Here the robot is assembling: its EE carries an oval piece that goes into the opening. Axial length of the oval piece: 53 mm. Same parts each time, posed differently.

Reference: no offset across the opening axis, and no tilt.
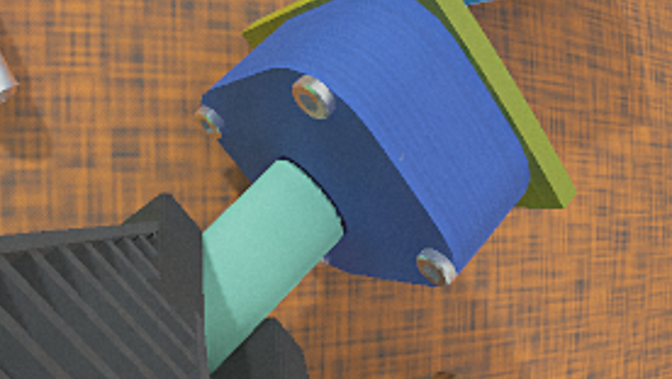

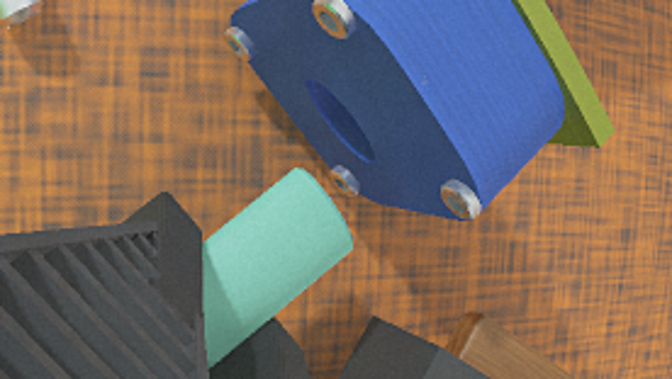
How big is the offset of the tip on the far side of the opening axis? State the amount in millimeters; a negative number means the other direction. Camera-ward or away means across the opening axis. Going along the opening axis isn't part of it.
2.8
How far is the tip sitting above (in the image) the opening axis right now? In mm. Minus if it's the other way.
-8.4
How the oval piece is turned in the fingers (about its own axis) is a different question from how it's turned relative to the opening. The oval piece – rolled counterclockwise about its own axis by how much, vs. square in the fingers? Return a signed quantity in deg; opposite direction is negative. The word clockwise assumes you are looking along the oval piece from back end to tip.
-8
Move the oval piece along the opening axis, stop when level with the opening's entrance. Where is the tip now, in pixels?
[372, 164]
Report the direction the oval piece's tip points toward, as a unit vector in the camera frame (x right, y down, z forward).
[0.77, -0.63, 0.04]
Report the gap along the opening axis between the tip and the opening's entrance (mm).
10.4

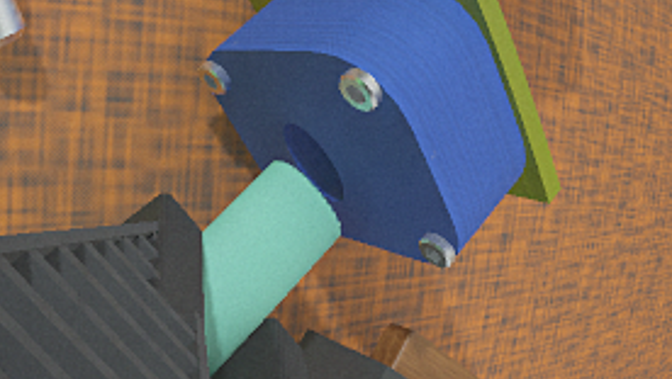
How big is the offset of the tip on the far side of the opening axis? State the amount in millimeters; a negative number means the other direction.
0.2
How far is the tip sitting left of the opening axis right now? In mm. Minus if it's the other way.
-3.3
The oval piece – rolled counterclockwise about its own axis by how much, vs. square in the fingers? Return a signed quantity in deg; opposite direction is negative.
4
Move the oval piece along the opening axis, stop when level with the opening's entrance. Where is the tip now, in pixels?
[327, 177]
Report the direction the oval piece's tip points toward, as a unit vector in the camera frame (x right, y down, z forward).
[0.67, -0.70, 0.25]
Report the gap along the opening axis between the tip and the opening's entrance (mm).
5.0

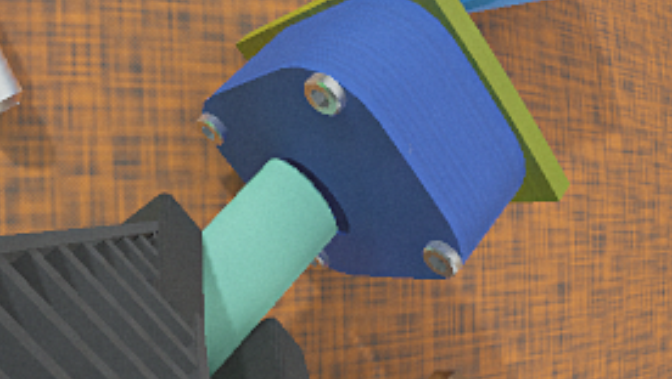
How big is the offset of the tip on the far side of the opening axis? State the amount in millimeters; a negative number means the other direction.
-1.0
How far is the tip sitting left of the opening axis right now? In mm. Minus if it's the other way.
1.4
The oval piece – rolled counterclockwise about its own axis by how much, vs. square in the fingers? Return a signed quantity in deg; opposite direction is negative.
0
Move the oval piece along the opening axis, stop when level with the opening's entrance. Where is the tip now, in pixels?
[310, 189]
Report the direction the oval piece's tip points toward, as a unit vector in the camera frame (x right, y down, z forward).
[0.65, -0.71, 0.26]
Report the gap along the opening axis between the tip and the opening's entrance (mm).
1.5

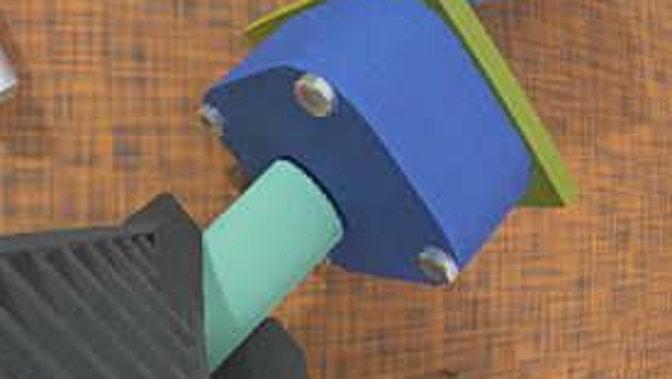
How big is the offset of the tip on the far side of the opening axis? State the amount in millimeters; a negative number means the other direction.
0.0
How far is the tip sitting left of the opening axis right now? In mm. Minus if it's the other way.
0.0
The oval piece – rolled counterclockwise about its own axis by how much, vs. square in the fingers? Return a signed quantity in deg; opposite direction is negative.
0
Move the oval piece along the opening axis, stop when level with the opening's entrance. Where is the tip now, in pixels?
[314, 194]
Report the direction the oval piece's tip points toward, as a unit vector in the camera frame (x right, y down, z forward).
[0.69, -0.70, 0.19]
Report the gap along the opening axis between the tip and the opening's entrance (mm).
0.6

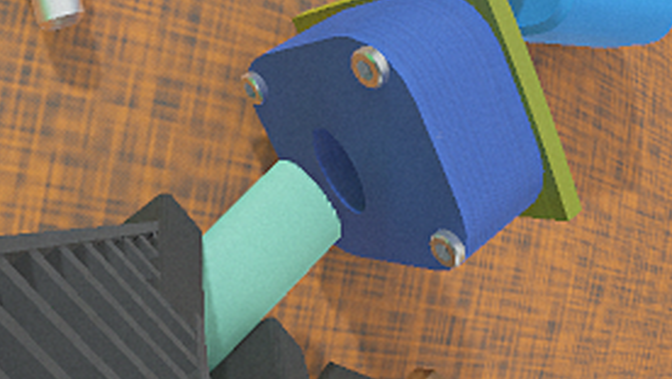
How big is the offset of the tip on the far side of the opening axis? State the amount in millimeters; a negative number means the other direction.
-4.8
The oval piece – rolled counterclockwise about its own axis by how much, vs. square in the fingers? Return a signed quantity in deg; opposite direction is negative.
-6
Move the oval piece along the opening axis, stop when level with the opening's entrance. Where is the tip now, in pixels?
[353, 168]
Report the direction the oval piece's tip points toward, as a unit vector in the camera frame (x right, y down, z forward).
[0.69, -0.70, 0.19]
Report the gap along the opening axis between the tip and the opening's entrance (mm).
9.5

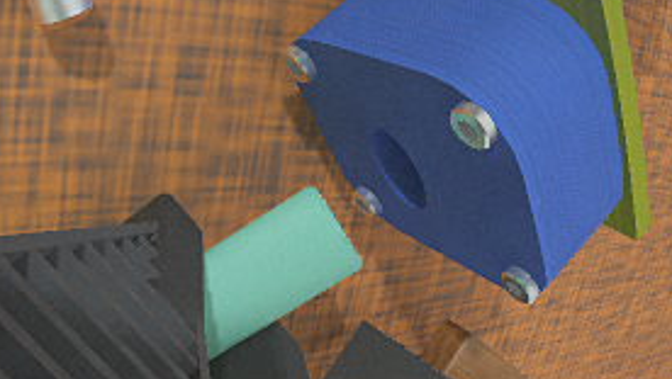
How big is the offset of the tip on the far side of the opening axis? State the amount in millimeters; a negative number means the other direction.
0.0
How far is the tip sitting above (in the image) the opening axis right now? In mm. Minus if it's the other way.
-0.1
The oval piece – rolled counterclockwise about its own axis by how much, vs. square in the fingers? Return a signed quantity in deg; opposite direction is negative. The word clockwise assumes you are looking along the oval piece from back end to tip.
-18
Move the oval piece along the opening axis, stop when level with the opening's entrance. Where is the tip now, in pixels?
[398, 170]
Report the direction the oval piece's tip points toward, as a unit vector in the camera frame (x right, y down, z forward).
[0.83, -0.52, -0.22]
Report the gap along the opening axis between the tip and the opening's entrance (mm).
13.1

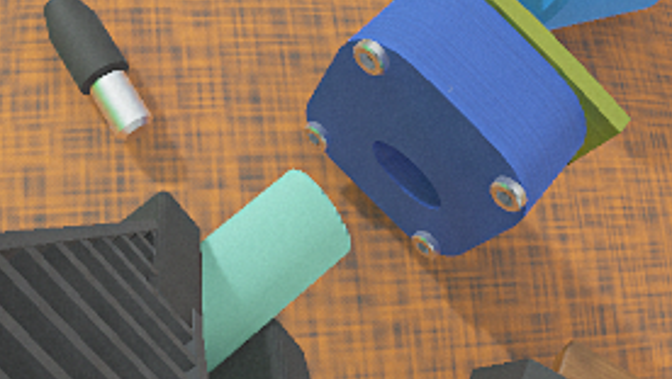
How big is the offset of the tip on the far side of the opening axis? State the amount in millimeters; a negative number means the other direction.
-10.4
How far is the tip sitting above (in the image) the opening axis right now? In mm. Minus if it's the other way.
6.3
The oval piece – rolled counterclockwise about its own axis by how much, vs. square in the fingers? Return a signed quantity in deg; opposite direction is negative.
0
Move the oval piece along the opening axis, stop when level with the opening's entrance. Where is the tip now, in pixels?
[400, 130]
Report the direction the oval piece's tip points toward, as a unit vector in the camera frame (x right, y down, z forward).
[0.76, -0.63, 0.18]
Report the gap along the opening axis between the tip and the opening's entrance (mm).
20.8
